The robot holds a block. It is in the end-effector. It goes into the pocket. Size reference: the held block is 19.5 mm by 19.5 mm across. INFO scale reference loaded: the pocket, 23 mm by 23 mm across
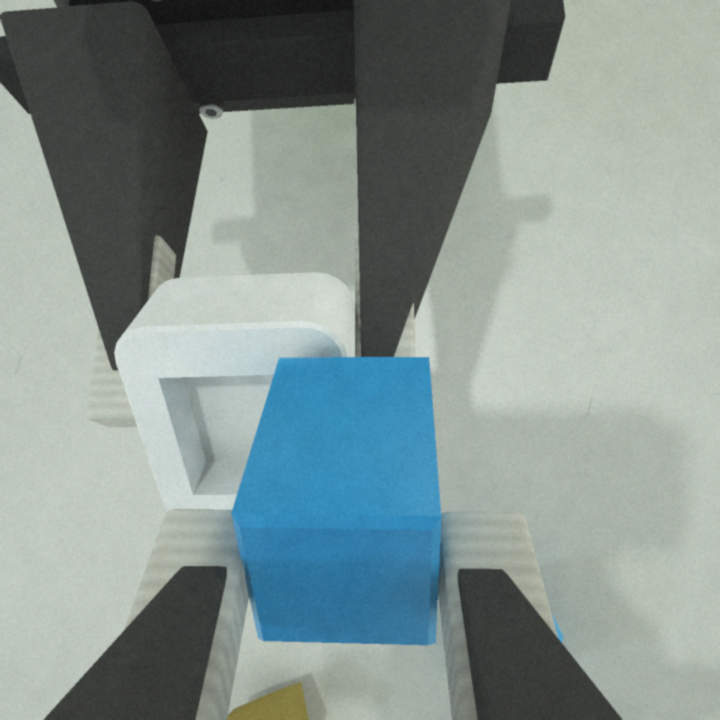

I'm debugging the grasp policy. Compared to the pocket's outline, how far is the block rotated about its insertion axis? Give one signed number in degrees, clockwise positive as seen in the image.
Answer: 2°
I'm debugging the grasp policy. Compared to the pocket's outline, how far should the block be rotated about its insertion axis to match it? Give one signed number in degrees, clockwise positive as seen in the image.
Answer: -2°
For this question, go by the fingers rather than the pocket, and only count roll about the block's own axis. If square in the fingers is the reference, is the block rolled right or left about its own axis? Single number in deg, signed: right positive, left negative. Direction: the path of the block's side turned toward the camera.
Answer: -3
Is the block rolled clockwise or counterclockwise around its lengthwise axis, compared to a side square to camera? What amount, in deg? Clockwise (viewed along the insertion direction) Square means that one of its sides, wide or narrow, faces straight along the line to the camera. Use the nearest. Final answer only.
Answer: 7° counterclockwise
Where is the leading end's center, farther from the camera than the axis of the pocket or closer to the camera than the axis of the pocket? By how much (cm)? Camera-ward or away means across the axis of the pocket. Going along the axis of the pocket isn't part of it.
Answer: 1.1 cm closer
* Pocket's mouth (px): (251, 438)
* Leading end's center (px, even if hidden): (357, 412)
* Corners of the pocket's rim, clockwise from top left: (158, 377), (318, 373), (334, 493), (192, 495)
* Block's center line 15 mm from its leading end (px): (349, 490)
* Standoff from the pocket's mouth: 0.3 cm
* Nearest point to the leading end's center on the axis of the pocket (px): (247, 450)
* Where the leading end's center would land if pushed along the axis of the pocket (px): (358, 401)
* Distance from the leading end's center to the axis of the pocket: 1.8 cm
